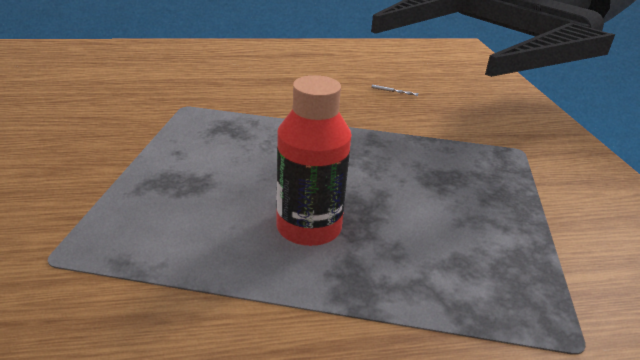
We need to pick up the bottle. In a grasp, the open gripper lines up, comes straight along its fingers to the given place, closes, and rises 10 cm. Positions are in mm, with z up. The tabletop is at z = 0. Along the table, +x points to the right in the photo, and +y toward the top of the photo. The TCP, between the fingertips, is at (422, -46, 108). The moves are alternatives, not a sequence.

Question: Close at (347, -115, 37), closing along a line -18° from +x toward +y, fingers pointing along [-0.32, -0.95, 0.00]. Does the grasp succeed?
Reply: Yes.

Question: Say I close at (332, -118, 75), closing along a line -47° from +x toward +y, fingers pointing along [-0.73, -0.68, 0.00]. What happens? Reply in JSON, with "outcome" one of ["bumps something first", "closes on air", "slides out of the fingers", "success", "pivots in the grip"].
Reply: {"outcome": "success"}

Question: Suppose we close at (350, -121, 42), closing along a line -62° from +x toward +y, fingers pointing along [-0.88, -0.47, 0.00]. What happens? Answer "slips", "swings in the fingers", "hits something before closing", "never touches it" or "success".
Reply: success

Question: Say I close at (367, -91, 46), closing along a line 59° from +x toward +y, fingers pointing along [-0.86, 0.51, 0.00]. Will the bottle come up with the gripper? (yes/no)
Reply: no

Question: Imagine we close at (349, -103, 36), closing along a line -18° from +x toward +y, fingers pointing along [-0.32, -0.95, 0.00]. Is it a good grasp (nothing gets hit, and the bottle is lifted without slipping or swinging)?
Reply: No.

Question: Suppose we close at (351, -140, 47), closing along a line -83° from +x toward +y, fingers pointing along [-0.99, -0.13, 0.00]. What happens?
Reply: It's held firmly, and lifts cleanly.

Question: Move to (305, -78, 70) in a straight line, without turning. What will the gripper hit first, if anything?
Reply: The bottle

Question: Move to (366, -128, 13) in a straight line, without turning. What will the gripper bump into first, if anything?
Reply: The table

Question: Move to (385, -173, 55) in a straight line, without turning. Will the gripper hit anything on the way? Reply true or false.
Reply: true
